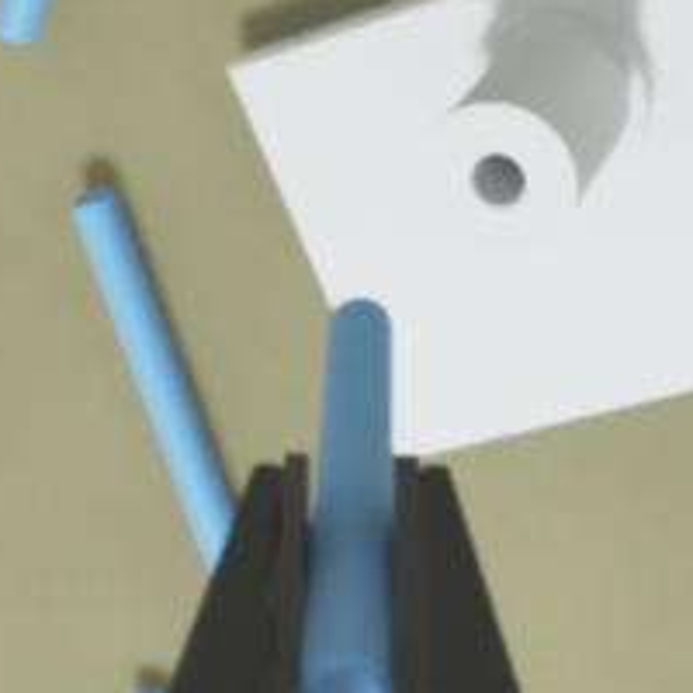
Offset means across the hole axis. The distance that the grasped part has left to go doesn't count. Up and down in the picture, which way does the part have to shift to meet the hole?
Down
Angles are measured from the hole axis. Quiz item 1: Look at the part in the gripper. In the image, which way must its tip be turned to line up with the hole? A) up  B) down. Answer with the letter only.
A
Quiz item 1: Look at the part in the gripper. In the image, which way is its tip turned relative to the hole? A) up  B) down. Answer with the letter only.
B
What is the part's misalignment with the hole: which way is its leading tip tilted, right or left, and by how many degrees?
Left, 18 degrees
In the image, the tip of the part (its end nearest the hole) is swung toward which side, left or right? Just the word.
left
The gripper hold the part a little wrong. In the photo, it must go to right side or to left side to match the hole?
Left side
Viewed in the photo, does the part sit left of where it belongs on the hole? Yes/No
No
